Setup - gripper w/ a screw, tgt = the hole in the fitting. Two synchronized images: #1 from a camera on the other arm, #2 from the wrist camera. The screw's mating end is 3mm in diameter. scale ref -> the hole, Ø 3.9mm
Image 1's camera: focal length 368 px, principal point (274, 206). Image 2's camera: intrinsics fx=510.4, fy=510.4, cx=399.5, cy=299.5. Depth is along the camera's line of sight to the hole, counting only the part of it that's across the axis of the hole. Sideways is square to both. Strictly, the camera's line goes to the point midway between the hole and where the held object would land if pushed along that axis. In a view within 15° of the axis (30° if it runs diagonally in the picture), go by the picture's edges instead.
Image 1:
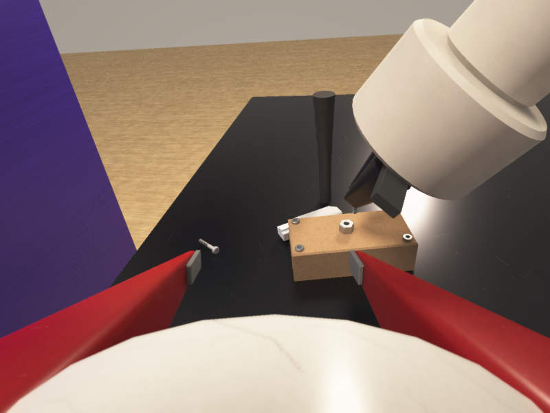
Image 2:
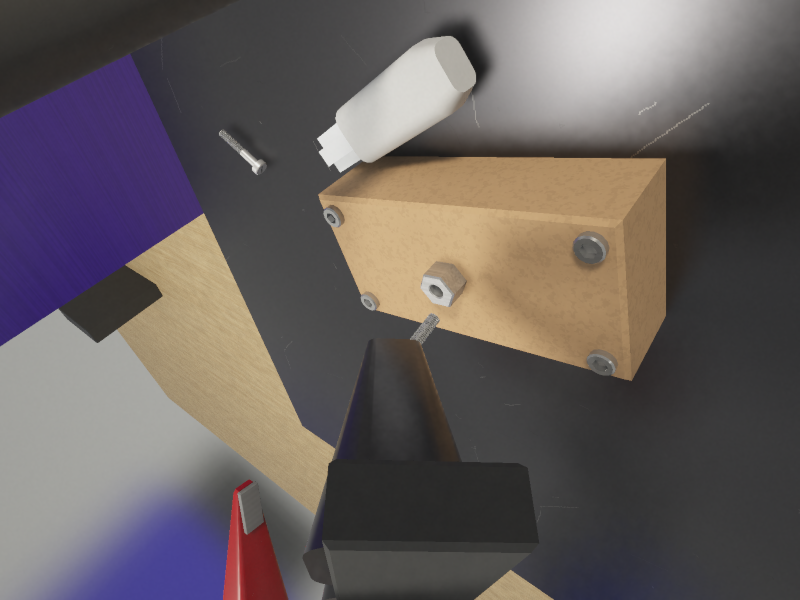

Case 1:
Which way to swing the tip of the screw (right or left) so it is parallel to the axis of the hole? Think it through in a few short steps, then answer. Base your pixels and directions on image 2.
Tip at (434, 317)
10 mm back along its center line: (410, 349)
If it were straight, that would be at (409, 345)
The difference has a component of 3.0 px right
At about 4.54 px/mm, that's 3.0 / 4.54 = 0.7 mm
Its rear end leans asin(0.7 / 10) = 4° that way, so its tip points left
Final answer: Right
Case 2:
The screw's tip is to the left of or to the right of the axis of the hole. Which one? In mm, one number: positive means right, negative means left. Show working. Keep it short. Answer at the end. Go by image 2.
Tip at (434, 317), hole at (435, 291)
Gap along the axis ≈ 8.3 mm
Pushed straight in, it lands at (454, 295)
Its miss has a component of 16.1 px right
Scale that way ≈ 4.13 px/mm
Offset = 16.1 / 4.13 = 3.9 mm
Final answer: 3.9
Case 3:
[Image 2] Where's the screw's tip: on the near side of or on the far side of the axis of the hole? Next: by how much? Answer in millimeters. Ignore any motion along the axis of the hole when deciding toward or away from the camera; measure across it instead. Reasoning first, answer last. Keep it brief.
Image 2: tip at (434, 317), hole at (435, 291)
Image 1: tip at (354, 212), hole at (346, 223)
Let g be the gap along the axis, d the offset away from image 2's camera, and s the offset to the right in image 2
s ≈ 3.9 mm
In image 2 it looks 4.5 mm out along the axis: 0.82 g + 0.57 d - 0.01 s = 4.5
In image 1 it looks 7.4 mm out along the axis: 0.8 g - 0.51 d - 0.32 s = 7.4
Solving: g = 8.3 mm, d = -4.0 mm
Final answer: Near side, 4.0 mm
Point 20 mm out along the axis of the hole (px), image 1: (347, 199)
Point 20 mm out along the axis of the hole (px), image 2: (386, 345)
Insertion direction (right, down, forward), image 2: [0.60, -0.61, 0.52]
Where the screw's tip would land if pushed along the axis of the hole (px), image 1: (354, 222)
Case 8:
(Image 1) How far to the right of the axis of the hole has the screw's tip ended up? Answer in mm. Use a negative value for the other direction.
5.4
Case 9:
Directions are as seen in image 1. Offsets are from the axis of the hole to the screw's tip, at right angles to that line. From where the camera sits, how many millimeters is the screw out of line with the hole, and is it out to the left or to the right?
5.4 mm, to the right
